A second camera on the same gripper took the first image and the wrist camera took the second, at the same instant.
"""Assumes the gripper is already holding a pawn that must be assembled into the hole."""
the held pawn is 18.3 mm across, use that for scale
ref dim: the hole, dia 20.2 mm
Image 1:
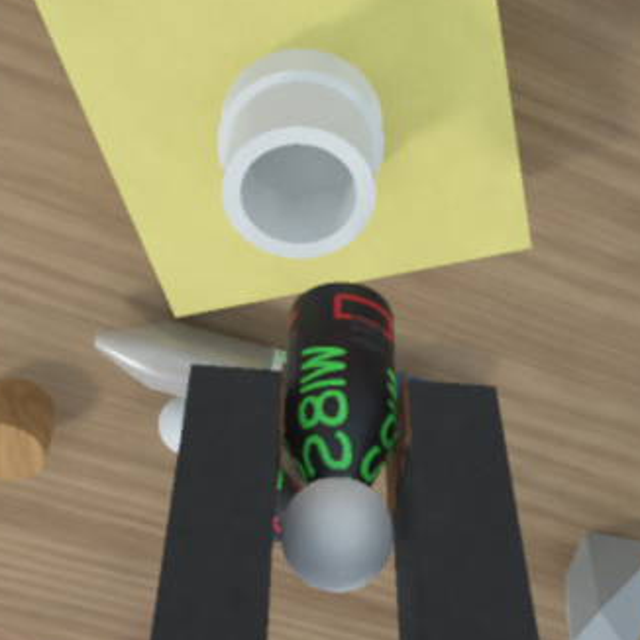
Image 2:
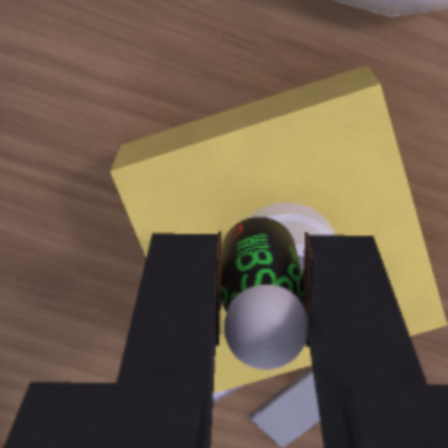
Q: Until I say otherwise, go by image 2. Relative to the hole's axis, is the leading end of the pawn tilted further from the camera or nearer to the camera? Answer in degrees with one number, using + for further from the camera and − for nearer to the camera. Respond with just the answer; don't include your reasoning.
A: 5.1
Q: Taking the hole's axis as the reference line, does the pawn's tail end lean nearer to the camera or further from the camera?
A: nearer
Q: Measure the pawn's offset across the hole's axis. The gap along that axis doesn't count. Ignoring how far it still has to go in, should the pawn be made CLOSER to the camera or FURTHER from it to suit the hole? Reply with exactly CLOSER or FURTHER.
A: FURTHER
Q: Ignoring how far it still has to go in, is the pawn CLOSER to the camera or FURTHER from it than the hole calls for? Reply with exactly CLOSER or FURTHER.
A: CLOSER
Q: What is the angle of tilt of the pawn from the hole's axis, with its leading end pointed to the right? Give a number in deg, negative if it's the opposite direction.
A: -1.2
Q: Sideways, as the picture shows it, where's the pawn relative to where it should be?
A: Too far left
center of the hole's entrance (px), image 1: [298, 195]
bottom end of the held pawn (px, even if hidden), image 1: [340, 318]
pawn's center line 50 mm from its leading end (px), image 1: [336, 567]
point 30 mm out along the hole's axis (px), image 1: [294, 305]
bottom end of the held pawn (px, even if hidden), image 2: [258, 252]
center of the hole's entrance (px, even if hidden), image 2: [290, 289]
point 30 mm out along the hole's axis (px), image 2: [297, 348]
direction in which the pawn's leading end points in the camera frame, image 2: [-0.04, -0.29, 0.96]
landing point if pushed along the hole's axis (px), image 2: [257, 232]
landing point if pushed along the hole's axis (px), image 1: [340, 275]
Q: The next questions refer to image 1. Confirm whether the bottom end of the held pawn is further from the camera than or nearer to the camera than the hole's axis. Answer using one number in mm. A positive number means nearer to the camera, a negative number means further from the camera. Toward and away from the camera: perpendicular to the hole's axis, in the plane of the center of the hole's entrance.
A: -17
